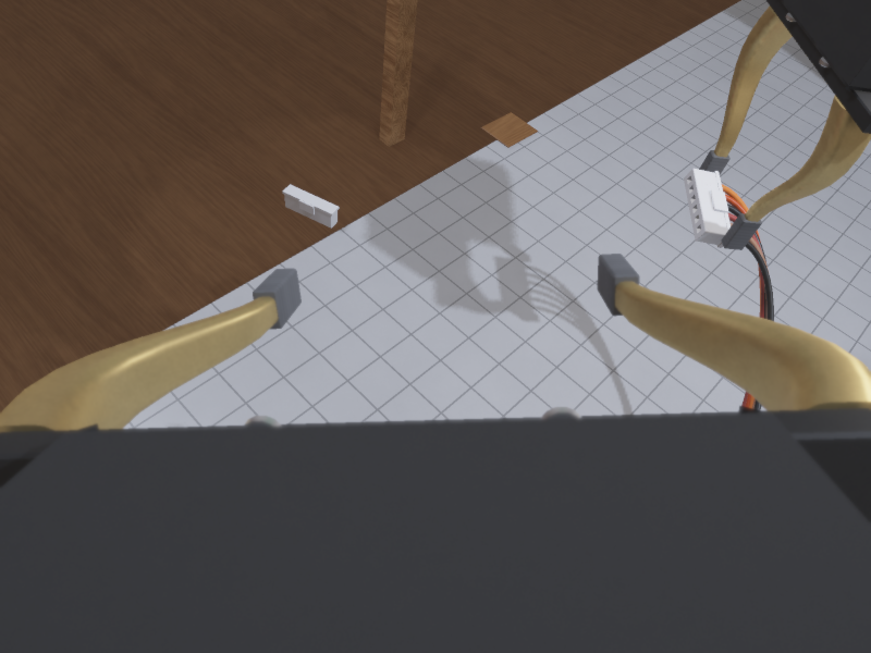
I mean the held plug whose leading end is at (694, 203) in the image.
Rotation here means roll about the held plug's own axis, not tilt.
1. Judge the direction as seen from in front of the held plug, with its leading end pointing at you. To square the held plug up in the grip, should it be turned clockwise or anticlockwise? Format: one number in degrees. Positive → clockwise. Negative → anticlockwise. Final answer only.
-10.9
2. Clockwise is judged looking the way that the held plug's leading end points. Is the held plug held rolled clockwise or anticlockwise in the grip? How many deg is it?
10.9° anticlockwise
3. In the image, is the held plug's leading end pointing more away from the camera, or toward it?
toward
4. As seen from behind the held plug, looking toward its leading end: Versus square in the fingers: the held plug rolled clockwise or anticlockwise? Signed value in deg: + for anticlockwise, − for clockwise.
10.9
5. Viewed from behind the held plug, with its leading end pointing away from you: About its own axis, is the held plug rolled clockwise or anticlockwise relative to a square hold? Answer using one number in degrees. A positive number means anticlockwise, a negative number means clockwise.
10.9
